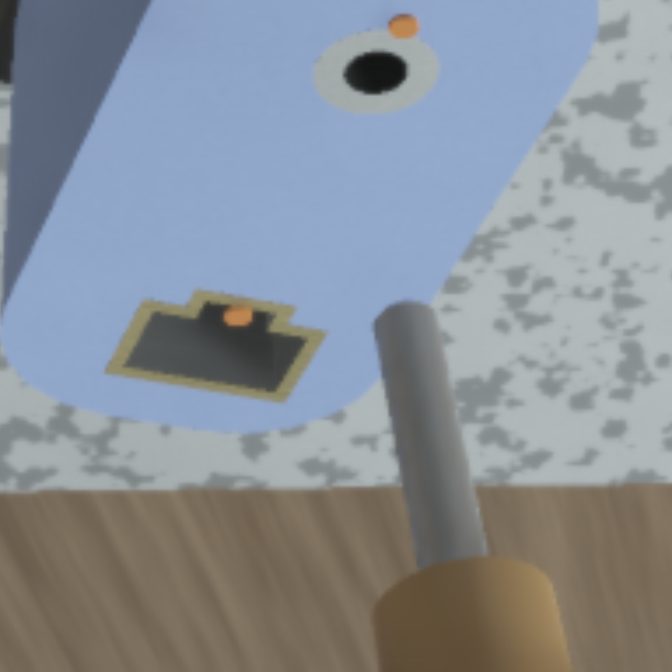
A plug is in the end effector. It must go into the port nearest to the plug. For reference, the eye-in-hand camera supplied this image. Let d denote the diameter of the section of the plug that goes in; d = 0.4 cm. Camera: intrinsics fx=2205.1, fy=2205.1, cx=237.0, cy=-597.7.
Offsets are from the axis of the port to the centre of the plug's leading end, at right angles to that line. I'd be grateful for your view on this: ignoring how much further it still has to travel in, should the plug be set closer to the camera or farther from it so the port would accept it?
closer

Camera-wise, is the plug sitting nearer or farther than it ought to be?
farther

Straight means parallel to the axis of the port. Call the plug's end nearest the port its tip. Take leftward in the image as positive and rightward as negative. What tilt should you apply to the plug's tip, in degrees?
-4°

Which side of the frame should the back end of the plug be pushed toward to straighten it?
Left

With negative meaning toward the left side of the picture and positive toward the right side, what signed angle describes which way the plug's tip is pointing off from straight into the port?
-4°
